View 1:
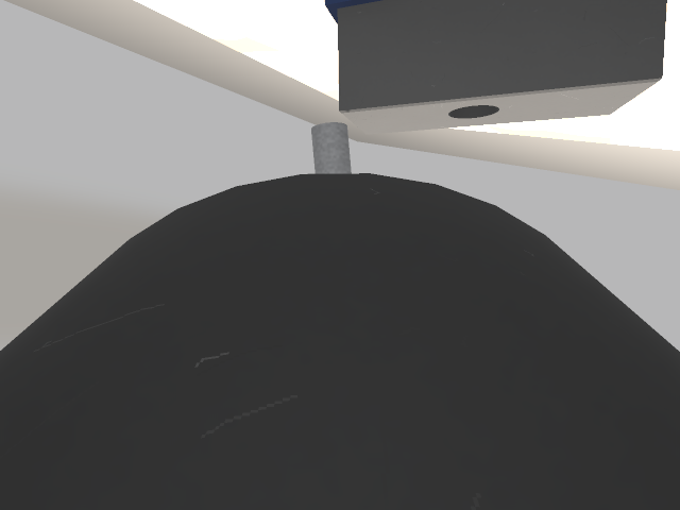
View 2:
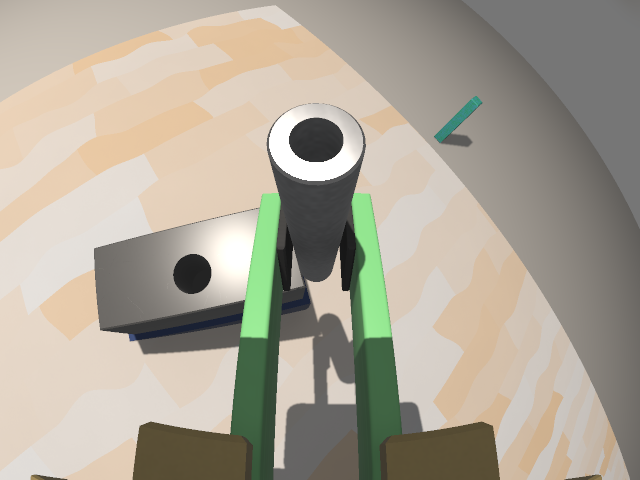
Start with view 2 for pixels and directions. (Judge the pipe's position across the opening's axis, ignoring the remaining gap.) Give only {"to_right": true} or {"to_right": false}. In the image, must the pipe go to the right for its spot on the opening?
{"to_right": false}
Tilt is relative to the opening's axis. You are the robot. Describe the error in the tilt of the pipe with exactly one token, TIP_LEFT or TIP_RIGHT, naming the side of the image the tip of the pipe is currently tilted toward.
TIP_RIGHT
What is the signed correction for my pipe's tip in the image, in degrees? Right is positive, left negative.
-4.3°
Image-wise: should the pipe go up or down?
Down
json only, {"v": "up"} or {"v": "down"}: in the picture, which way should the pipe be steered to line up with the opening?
{"v": "down"}
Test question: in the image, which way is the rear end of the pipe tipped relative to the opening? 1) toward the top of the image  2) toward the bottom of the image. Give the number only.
2
